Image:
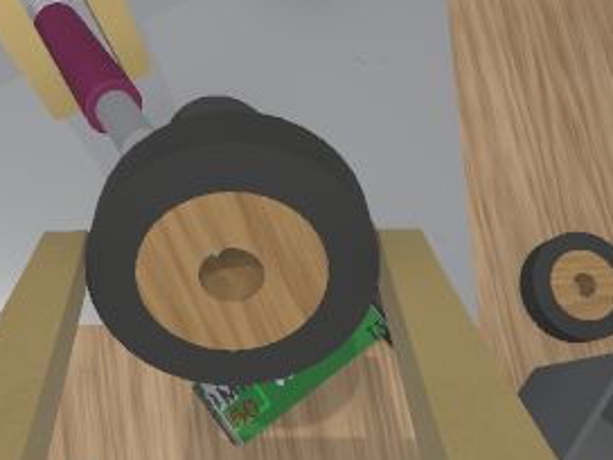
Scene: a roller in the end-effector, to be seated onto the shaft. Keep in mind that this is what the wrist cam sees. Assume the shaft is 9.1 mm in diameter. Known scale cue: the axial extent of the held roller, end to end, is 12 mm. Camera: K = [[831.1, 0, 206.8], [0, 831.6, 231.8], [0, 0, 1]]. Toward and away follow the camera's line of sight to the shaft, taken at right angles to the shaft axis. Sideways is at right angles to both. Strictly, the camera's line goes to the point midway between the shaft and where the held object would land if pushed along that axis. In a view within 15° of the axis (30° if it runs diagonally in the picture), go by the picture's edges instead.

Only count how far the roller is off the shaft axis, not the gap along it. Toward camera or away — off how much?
5 mm toward the camera.

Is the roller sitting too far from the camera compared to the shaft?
No

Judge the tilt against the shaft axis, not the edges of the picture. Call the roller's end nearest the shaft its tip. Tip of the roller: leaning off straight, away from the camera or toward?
Away

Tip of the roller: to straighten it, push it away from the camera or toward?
Toward

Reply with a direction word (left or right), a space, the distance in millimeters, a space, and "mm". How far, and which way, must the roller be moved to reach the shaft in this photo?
left 4 mm

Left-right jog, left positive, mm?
4 mm

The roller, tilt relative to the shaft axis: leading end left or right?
right

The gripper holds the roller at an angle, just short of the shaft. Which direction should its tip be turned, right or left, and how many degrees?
Left, 18.8 degrees
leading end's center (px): x=231, y=234
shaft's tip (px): x=142, y=149
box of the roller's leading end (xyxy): [95, 108, 367, 340]
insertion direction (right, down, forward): [-0.36, -0.50, 0.79]
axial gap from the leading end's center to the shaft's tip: 46 mm
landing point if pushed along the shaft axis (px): x=146, y=121
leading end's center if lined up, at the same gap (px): x=224, y=266
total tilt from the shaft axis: 22.2 degrees
